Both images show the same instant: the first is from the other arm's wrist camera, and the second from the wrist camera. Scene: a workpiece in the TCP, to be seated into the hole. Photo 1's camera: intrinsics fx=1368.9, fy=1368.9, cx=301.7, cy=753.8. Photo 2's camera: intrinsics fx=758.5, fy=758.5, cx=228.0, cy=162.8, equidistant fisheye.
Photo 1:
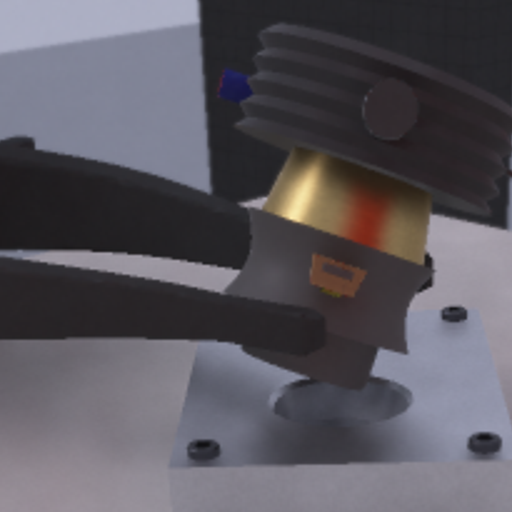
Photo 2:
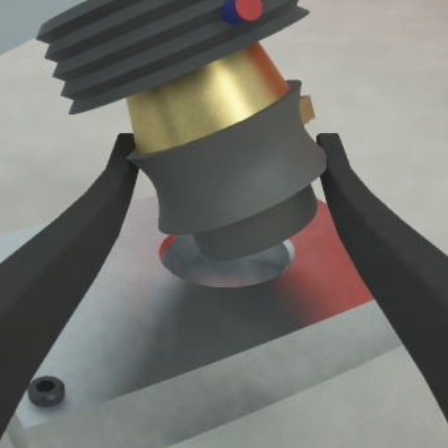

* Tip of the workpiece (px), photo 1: (301, 369)
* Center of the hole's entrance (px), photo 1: (340, 399)
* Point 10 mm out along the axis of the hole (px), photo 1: (339, 344)
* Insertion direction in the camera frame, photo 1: [0.03, 0.82, 0.57]
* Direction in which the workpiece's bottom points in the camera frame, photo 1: [-0.31, 0.89, 0.33]
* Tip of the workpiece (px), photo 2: (260, 230)
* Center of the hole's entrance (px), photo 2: (226, 250)
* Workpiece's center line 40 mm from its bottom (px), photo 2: (174, 27)
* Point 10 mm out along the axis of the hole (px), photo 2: (226, 204)
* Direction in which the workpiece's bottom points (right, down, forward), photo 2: [0.38, 0.90, 0.22]
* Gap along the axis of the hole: 6.8 mm
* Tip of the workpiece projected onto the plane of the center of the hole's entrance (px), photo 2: (259, 261)
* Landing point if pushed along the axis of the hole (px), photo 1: (303, 406)
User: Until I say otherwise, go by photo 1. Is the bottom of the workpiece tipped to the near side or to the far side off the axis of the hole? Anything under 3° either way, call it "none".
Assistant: Near side
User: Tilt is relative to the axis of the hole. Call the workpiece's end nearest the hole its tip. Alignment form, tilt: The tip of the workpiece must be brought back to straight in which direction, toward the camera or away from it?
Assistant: The tip must be brought back 15° away from the camera.
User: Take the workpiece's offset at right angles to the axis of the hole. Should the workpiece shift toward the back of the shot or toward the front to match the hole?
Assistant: Toward the back
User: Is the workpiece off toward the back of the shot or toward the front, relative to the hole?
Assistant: Toward the front
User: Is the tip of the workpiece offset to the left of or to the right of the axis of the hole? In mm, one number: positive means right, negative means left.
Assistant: -6.8
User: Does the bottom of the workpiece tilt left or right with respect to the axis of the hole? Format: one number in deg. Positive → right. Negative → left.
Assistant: -20
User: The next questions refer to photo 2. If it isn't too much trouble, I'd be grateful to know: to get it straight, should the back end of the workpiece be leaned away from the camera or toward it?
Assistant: Toward
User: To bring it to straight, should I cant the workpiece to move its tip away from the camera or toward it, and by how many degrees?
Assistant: Tip away from the camera, 9°
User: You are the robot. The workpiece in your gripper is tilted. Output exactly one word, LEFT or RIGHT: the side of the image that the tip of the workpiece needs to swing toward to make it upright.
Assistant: LEFT
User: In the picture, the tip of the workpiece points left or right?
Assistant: right
